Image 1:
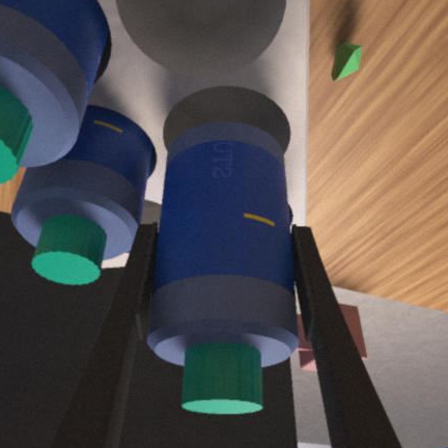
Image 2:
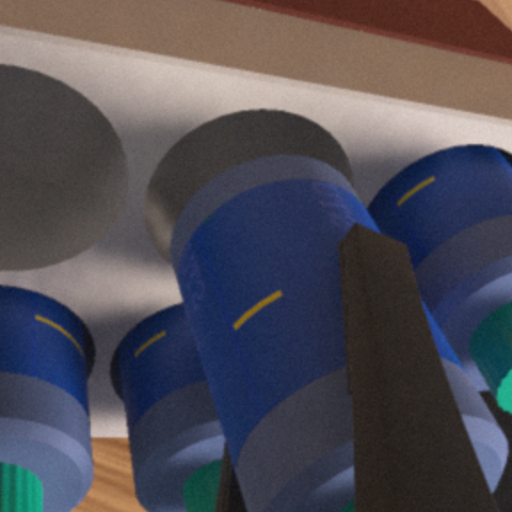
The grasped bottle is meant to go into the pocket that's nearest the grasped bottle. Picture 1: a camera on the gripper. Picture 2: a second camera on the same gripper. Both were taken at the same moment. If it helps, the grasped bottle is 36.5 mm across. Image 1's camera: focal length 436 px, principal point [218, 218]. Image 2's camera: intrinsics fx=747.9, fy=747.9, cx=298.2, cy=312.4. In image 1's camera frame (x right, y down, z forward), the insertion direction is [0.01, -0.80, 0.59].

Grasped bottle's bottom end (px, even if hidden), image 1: [225, 158]
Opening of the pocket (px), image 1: [226, 139]
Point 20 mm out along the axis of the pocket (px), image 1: [226, 186]
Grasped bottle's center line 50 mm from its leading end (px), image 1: [223, 311]
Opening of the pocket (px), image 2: [251, 205]
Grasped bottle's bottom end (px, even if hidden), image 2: [264, 232]
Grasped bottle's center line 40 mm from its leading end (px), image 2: [338, 396]
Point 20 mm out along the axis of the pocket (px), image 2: [276, 272]
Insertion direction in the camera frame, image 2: [-0.25, -0.68, 0.69]
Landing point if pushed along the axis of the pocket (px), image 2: [255, 208]
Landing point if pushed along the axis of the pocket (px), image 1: [225, 141]
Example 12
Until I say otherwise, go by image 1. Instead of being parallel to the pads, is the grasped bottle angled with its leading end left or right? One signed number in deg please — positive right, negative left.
0
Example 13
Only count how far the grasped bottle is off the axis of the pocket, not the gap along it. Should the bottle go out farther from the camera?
No
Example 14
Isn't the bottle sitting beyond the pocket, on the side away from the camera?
Yes
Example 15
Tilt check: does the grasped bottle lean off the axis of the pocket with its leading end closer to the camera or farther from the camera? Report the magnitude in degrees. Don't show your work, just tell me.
Closer, 4°
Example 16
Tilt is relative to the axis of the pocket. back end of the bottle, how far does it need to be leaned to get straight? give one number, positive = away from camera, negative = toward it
-4°
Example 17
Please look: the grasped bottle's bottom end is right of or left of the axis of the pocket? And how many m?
0.000 m
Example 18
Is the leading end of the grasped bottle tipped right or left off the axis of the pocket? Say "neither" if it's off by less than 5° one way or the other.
neither
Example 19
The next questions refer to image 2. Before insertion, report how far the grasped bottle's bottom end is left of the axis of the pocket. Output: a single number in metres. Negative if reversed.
-0.001
